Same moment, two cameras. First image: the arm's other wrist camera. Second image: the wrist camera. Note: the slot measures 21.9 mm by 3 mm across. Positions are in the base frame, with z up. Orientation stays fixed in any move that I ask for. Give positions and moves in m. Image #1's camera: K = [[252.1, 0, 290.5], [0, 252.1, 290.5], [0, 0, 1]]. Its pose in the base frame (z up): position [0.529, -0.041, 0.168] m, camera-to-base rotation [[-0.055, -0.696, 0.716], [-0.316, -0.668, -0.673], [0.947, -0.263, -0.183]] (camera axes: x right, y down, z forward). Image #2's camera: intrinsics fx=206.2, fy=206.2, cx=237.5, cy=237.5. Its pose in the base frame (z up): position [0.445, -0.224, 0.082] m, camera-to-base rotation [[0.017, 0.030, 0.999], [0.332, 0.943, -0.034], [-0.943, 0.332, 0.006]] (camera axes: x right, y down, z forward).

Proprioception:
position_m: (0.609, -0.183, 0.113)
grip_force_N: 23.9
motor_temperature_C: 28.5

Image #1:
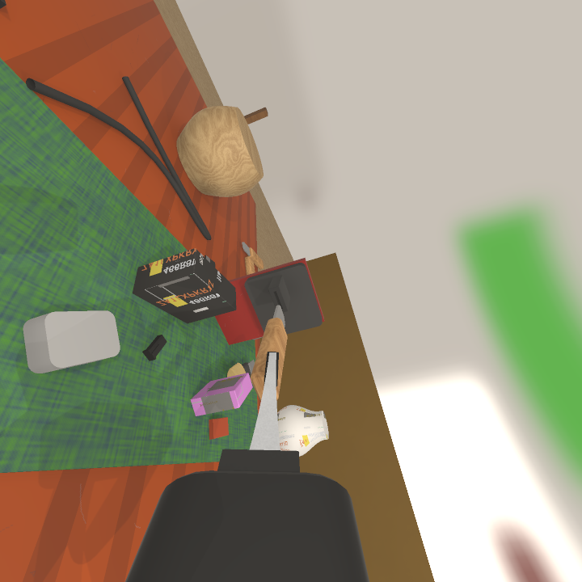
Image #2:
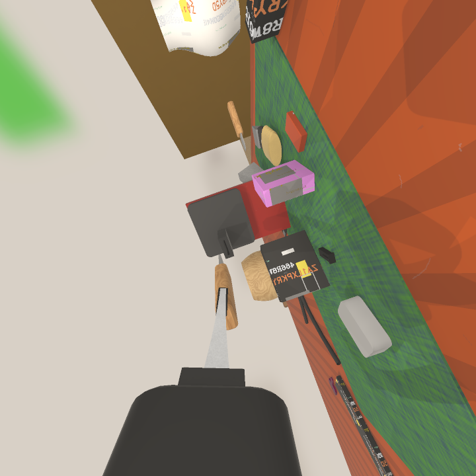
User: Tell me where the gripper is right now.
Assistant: (0.609, -0.183, 0.113)
